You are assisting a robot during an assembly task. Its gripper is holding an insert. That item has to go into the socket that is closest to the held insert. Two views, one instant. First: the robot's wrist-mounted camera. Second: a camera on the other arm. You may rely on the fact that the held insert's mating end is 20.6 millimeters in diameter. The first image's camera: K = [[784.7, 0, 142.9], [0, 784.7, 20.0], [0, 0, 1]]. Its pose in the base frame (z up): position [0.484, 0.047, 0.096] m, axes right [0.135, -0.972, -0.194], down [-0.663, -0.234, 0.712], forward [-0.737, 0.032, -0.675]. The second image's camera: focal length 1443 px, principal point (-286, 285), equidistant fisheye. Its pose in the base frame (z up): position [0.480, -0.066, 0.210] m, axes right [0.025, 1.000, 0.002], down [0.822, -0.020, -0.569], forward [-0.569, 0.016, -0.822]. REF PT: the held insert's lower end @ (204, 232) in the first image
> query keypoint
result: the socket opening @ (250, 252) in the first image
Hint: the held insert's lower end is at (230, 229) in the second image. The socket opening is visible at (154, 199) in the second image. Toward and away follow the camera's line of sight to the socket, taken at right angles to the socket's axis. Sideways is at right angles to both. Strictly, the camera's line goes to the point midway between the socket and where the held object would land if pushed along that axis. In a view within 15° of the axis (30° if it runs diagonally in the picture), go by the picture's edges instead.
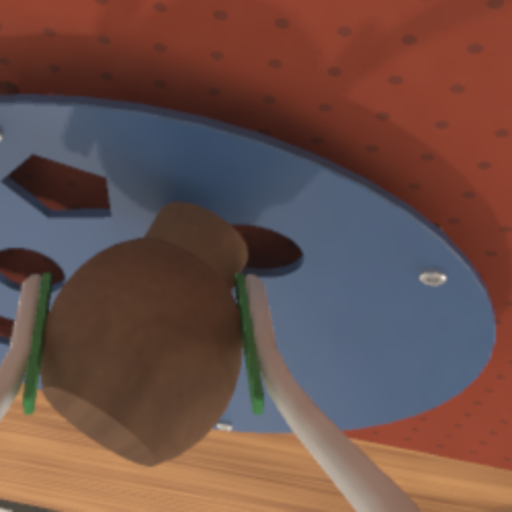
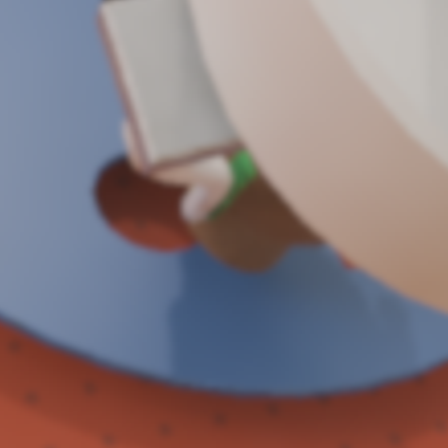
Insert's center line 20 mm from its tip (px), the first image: (158, 315)
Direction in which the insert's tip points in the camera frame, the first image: [0.49, -0.65, 0.59]
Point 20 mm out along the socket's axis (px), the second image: (182, 127)
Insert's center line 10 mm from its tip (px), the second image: (260, 194)
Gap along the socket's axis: 3 mm
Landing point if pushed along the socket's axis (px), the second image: (225, 240)
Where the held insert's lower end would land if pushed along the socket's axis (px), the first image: (206, 219)

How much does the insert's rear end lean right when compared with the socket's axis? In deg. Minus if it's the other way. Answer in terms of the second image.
13.2

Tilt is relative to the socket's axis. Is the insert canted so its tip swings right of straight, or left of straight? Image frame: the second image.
Left

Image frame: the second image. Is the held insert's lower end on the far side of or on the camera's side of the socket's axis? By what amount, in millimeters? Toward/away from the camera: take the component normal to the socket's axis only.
2 mm to the camera's side

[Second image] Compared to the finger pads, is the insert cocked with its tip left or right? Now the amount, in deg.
29.1° left

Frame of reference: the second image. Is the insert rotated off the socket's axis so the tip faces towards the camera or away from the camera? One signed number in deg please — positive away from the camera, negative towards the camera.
-12.3

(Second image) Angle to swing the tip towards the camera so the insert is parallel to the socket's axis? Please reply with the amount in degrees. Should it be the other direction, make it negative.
-12.3

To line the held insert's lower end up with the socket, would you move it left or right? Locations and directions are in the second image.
Left

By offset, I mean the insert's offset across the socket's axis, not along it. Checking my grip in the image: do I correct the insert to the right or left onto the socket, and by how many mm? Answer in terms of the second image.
Left, 15 mm

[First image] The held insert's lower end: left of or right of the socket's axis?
Left

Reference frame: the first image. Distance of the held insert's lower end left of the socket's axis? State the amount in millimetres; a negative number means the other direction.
10
